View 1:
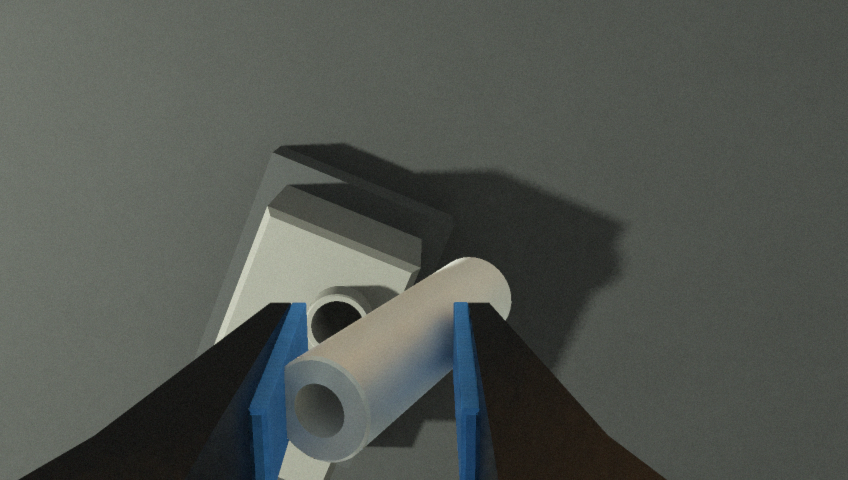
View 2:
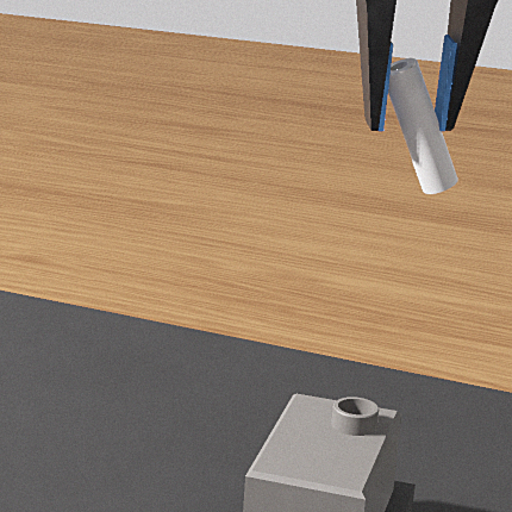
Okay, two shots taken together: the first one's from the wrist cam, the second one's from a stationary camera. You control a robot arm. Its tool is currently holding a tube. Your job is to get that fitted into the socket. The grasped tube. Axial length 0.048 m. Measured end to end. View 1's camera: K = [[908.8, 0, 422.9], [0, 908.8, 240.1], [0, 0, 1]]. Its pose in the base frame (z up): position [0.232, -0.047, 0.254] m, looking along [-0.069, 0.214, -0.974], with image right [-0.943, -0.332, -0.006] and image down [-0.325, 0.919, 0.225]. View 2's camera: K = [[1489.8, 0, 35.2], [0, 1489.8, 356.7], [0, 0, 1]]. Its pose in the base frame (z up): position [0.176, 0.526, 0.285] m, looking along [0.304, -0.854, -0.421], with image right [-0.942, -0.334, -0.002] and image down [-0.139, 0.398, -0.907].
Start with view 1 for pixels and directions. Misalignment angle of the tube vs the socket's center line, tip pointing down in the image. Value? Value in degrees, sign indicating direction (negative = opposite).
-1

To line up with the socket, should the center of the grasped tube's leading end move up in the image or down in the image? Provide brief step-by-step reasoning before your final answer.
Tip at (473, 296), socket at (337, 326)
Gap along the axis ≈ 75.0 mm
Pushed straight in, it lands at (458, 207)
Its miss has a component of 119.0 px up in the image
Scale that way ≈ 3.96 px/mm
Offset = 119.0 / 3.96 = 30.1 mm
=> down

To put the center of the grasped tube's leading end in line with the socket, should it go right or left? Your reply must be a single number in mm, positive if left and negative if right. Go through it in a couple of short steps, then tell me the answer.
Tip at (473, 296), socket at (337, 326)
Gap along the axis ≈ 75.0 mm
Pushed straight in, it lands at (458, 207)
Its miss has a component of 121.5 px right
Scale that way ≈ 4.09 px/mm
Offset = 121.5 / 4.09 = 29.7 mm
=> 29.7

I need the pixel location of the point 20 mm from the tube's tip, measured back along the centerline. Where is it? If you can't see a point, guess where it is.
(421, 334)

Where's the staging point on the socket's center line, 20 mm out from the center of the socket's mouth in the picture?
(328, 354)

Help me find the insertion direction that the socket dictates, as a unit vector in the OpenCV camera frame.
[0.01, -0.22, 0.97]

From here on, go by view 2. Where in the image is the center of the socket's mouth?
(356, 406)

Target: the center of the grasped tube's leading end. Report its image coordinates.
(440, 184)

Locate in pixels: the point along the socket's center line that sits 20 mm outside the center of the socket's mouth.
(361, 357)

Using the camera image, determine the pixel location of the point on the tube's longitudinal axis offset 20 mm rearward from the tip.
(423, 136)

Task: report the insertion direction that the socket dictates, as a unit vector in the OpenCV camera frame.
[0.00, 0.91, 0.42]

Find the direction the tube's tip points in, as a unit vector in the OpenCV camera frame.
[0.41, 0.82, 0.40]

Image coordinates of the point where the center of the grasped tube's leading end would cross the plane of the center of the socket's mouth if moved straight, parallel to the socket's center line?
(418, 371)

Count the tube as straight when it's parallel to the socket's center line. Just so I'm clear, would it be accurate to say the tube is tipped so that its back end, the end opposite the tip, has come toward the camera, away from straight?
Yes

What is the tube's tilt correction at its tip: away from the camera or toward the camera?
The tip needs 7° toward the camera.
